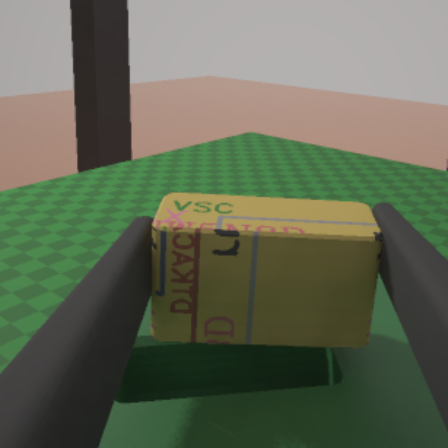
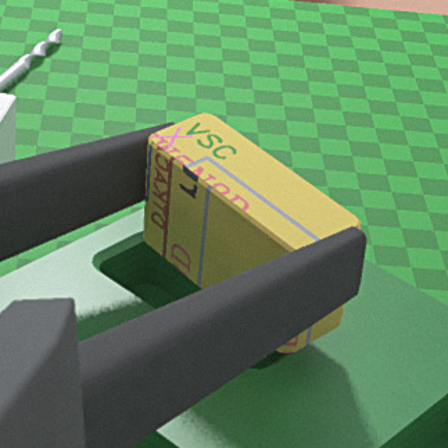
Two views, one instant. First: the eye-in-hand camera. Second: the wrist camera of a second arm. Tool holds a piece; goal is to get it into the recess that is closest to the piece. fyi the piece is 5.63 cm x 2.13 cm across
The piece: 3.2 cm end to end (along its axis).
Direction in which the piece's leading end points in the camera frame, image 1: [-0.08, 0.96, 0.26]
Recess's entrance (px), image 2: (200, 295)
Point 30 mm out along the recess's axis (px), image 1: (231, 252)
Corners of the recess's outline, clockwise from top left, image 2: (92, 260), (151, 231), (313, 331), (256, 368)
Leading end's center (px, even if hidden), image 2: (238, 279)
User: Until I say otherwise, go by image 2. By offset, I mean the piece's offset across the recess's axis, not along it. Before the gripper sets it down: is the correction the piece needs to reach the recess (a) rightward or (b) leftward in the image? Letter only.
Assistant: b
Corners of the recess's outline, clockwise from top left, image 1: (123, 341), (326, 326), (347, 377), (110, 398)
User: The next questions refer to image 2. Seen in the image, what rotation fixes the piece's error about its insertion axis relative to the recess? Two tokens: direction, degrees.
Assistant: anticlockwise 6
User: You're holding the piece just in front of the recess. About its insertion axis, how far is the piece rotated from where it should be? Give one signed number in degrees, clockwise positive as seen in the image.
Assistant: +6°
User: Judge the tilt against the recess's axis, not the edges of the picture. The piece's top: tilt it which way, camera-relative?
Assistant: Away from the camera.
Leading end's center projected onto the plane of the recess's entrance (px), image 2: (234, 304)
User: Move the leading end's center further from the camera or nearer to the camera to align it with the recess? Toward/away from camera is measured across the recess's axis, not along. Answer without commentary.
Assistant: Further
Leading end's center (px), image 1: (260, 320)
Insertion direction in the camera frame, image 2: [-0.10, 0.79, 0.61]
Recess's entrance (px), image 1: (230, 358)
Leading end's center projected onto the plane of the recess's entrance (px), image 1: (260, 347)
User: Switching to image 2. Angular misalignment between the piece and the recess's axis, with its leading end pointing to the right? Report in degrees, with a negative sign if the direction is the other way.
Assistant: 1
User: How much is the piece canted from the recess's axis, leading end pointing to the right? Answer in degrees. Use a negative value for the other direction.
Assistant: 1
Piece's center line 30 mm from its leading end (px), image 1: (268, 219)
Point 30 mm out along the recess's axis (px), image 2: (213, 197)
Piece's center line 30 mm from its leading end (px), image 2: (250, 183)
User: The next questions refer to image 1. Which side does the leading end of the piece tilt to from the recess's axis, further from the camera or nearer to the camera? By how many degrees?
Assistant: Further, 5°
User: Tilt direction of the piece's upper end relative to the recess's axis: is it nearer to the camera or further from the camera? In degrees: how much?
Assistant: Nearer, 5°
